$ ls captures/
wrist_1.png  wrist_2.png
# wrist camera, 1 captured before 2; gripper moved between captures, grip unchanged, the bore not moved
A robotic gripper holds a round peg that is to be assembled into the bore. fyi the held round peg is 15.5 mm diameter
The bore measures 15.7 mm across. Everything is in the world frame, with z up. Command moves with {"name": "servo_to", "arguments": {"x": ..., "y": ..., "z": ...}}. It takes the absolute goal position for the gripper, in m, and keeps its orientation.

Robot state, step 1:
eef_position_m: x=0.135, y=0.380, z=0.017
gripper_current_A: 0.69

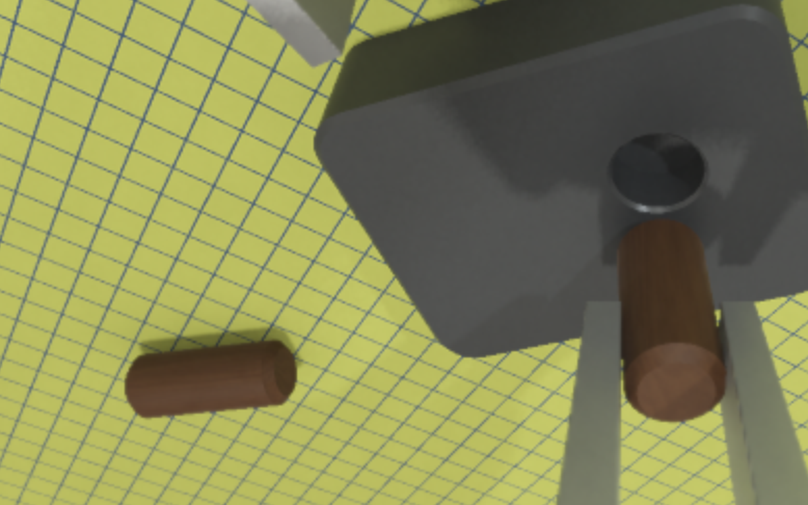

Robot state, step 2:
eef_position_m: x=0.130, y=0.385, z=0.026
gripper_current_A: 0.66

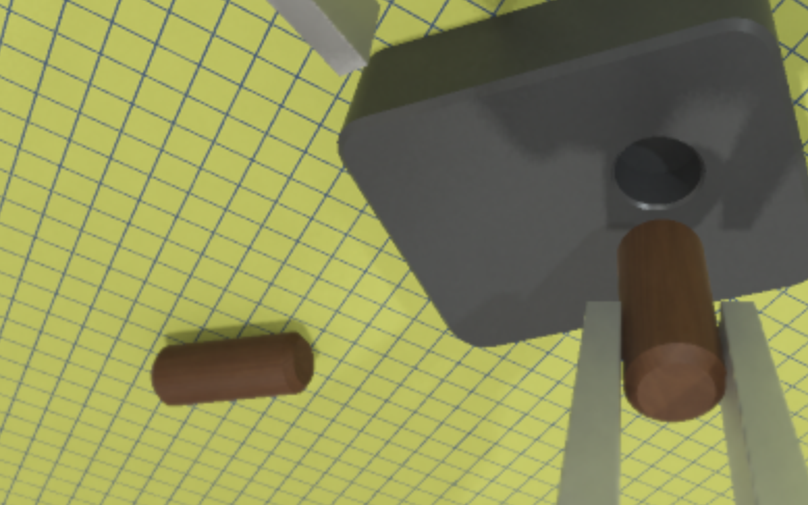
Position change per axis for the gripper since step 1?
x=-0.005, y=0.005, z=0.009

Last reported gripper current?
0.66 A
